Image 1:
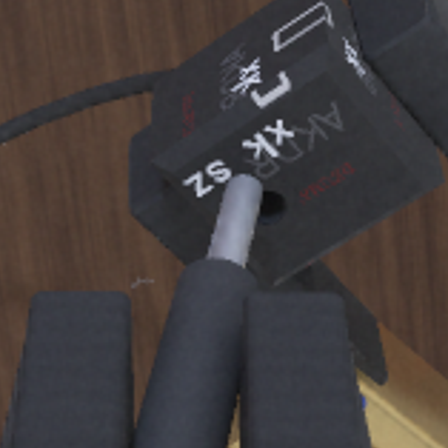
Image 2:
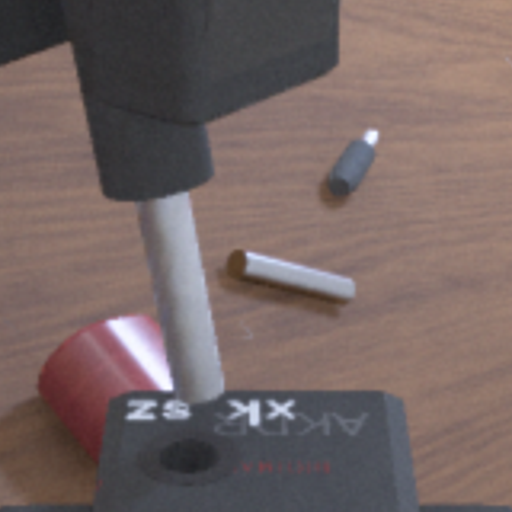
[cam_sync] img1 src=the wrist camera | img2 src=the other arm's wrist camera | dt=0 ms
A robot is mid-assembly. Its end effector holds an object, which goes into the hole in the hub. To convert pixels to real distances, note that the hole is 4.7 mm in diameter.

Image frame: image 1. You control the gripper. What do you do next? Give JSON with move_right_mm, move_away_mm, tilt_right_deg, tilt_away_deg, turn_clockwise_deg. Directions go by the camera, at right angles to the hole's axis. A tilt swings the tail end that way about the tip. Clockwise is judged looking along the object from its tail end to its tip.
{"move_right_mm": 2.1, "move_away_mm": 4.5, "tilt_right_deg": 10, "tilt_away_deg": -1, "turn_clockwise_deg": 0}
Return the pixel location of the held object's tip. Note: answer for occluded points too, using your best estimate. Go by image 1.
(245, 186)
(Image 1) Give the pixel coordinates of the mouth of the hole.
(266, 207)
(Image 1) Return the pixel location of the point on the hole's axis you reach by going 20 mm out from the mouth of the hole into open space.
(273, 320)
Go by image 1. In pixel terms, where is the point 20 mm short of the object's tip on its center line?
(215, 303)
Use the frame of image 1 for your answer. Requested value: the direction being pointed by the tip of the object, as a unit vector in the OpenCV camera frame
[0.17, -0.69, 0.70]
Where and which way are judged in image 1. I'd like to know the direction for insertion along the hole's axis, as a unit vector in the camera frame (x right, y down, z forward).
[0.00, -0.68, 0.74]
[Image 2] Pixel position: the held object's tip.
(200, 398)
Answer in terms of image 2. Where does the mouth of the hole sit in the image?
(188, 457)
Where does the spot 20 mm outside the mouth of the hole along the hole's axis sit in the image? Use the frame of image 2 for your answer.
(182, 216)
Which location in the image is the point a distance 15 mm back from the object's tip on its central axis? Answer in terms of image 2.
(165, 219)
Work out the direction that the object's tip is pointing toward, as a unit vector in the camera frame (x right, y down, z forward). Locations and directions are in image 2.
[0.16, 0.82, 0.55]
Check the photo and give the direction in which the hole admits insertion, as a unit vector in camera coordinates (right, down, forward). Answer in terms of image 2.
[0.00, 0.78, 0.63]
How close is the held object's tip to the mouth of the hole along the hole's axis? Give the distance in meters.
0.002 m
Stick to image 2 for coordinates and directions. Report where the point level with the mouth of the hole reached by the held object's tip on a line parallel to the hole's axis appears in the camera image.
(201, 423)
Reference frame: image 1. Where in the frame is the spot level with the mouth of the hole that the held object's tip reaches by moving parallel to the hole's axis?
(244, 174)
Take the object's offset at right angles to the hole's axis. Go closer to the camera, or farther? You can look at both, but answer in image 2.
Closer.
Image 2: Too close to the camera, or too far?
Too far.
